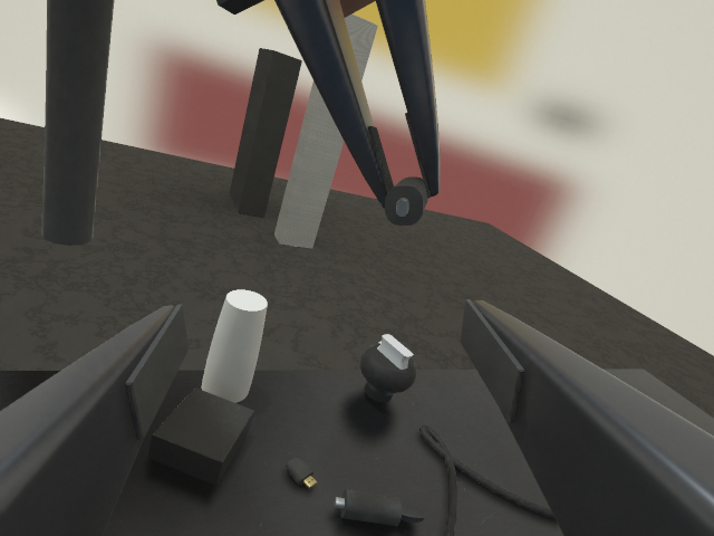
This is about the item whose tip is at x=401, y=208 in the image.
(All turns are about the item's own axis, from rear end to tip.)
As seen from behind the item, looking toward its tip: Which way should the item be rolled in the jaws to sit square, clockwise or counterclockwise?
clockwise
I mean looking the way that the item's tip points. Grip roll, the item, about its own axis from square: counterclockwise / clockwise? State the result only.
counterclockwise
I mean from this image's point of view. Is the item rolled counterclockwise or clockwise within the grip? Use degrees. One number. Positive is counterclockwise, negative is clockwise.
-17
